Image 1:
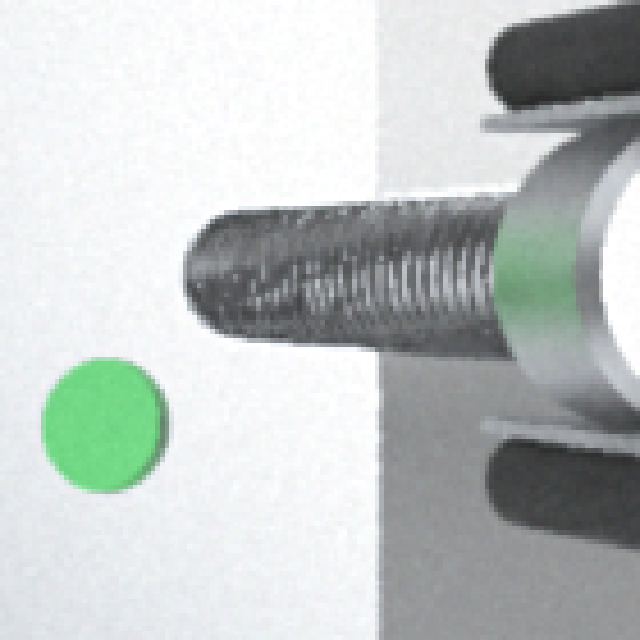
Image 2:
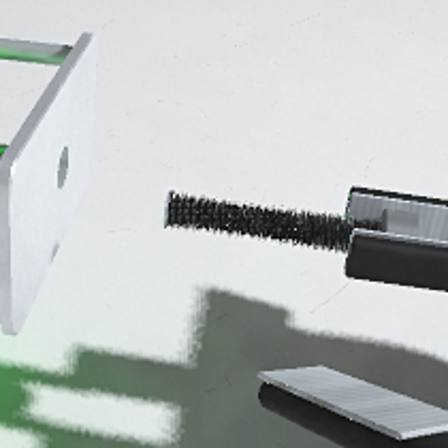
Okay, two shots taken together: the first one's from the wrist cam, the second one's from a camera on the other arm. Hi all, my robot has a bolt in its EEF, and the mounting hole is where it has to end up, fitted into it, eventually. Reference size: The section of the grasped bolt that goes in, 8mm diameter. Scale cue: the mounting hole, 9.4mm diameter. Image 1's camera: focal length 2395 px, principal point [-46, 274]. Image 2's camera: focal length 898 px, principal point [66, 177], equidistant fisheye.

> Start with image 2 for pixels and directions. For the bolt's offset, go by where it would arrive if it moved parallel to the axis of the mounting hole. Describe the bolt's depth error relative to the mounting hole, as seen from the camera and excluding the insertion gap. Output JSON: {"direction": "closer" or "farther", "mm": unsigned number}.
{"direction": "closer", "mm": 8.8}
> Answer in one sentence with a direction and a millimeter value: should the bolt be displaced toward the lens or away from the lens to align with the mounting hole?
It should be displaced 8.8 mm away from the lens.
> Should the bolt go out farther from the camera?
Yes
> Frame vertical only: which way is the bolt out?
Toward the bottom
